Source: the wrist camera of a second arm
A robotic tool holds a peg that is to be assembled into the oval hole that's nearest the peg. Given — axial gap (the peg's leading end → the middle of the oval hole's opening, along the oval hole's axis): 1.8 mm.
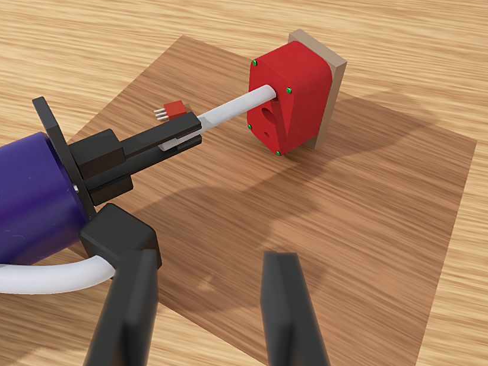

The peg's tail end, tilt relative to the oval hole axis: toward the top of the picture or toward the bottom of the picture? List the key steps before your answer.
Tip at (270, 90)
50 mm back along its center line: (213, 118)
If it were straight, that would be at (213, 120)
The difference has a component of 2.2 px toward the top of the picture
At about 1.51 px/mm, that's 2.2 / 1.51 = 1.5 mm
Its tail end leans asin(1.5 / 50) = 2° that way, so its tip points toward the bottom of the picture
Answer: Up
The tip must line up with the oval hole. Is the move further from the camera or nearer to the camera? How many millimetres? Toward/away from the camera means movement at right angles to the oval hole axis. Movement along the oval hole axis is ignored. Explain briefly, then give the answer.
Tip at (270, 90), oval hole at (271, 95)
Gap along the axis ≈ 1.8 mm
Pushed straight in, it lands at (272, 89)
Its miss has a component of 3.1 px nearer to the camera
Scale that way ≈ 0.76 px/mm
Offset = 3.1 / 0.76 = 4.1 mm
Answer: 4.1 mm further
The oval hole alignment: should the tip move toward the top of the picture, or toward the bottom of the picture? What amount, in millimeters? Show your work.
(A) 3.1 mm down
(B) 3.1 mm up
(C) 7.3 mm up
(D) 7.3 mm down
Tip at (270, 90), oval hole at (271, 95)
Gap along the axis ≈ 1.8 mm
Pushed straight in, it lands at (272, 89)
Its miss has a component of 4.4 px toward the top of the picture
Scale that way ≈ 1.4 px/mm
Offset = 4.4 / 1.4 = 3.1 mm
Answer: A
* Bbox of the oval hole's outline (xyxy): [266, 88, 277, 101]
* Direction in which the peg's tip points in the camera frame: [0.81, -0.44, 0.39]
